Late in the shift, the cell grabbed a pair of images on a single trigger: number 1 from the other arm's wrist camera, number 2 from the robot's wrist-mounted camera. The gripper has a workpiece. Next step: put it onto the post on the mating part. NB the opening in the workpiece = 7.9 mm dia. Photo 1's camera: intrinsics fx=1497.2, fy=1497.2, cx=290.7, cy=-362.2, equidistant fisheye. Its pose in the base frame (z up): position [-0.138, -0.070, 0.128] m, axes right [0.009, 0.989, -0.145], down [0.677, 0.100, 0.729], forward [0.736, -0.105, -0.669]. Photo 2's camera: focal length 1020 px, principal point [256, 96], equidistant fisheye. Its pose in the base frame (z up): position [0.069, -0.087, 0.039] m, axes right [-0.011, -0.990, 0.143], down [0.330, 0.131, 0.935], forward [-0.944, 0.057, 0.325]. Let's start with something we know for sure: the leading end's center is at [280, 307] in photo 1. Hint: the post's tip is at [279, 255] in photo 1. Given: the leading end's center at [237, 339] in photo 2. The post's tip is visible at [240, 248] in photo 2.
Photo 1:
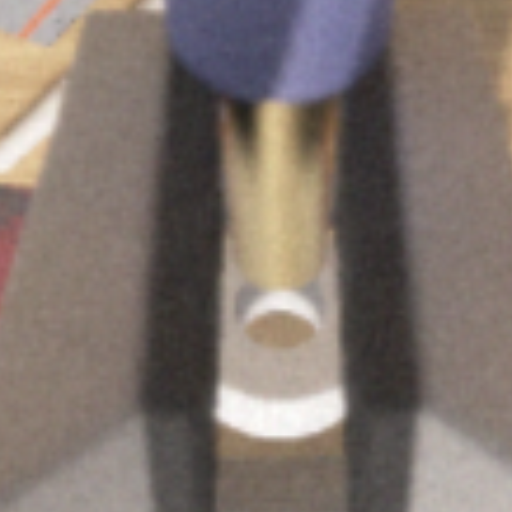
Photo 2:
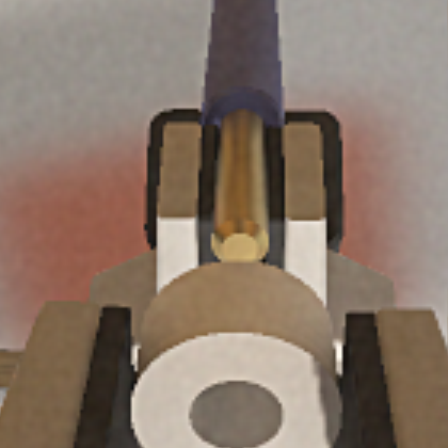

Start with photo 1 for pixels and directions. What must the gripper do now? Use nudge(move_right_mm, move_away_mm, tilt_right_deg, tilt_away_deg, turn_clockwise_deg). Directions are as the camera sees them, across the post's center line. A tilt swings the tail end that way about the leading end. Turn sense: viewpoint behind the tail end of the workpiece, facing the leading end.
nudge(0.0, -5.9, 0, -2, 0)

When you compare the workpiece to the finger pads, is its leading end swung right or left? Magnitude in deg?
0°

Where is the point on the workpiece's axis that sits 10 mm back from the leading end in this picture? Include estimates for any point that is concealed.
[279, 344]

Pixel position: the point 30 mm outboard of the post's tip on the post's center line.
[280, 390]

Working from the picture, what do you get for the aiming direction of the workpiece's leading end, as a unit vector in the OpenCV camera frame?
[0.01, -0.72, -0.69]

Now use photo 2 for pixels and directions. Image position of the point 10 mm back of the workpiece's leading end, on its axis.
[236, 408]

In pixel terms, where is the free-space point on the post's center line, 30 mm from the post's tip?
[236, 426]

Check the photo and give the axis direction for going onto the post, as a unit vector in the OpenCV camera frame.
[0.00, -0.42, 0.91]

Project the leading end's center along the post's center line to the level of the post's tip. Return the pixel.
[240, 205]

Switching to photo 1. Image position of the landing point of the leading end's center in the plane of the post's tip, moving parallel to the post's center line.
[279, 183]
